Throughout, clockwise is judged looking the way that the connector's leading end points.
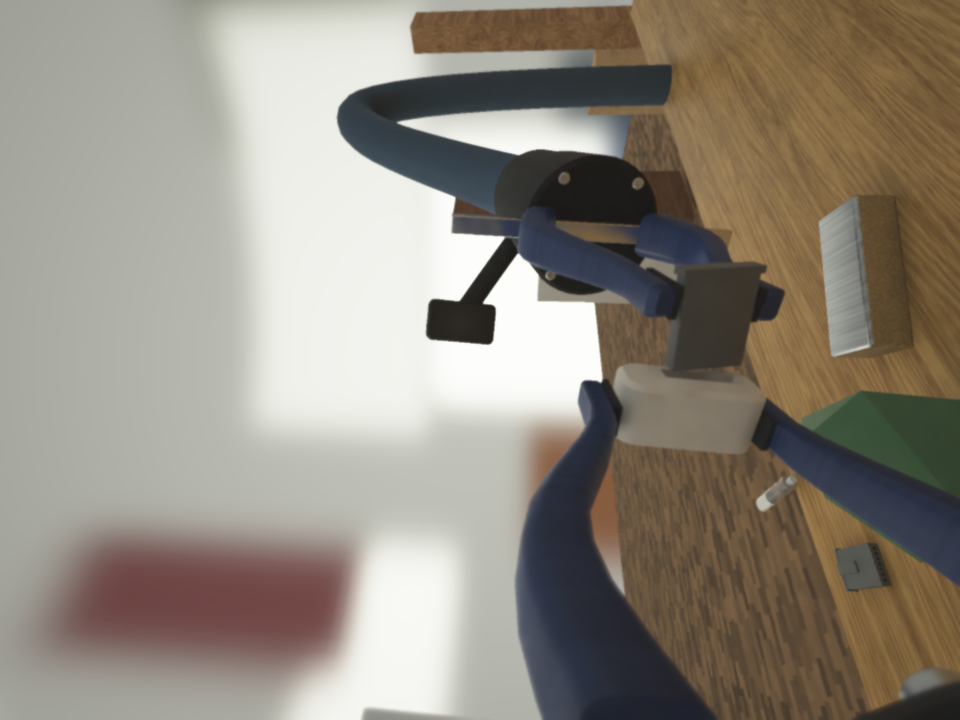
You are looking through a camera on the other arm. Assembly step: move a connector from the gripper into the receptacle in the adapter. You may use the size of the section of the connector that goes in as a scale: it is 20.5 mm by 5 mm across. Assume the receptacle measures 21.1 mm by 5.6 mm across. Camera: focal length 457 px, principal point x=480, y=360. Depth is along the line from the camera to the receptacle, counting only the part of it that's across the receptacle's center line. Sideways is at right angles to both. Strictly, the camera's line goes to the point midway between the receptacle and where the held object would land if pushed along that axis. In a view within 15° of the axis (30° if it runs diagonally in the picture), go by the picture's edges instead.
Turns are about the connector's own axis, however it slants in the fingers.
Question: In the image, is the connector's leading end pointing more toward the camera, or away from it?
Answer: Away
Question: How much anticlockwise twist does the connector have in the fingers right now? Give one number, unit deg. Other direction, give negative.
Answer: 0
